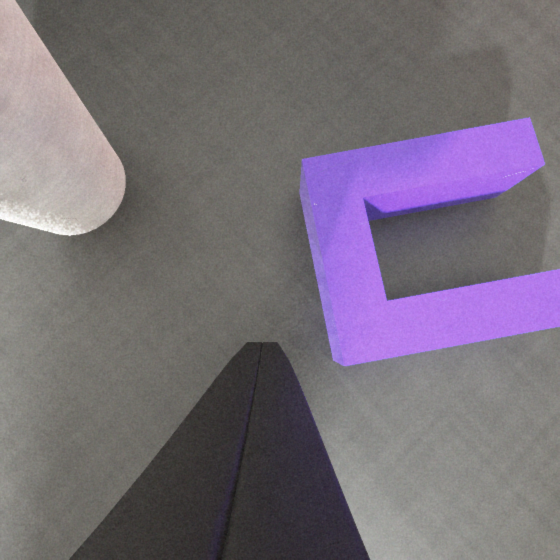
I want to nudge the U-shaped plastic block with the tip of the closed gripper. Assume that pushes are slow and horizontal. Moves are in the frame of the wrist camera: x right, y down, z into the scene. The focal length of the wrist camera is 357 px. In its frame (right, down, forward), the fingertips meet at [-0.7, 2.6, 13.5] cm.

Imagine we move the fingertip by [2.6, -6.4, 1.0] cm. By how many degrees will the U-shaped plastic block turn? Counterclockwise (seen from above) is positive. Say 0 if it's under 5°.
-15

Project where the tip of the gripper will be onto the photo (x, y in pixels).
[328, 186]

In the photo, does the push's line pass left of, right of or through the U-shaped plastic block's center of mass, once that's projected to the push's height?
Left of it
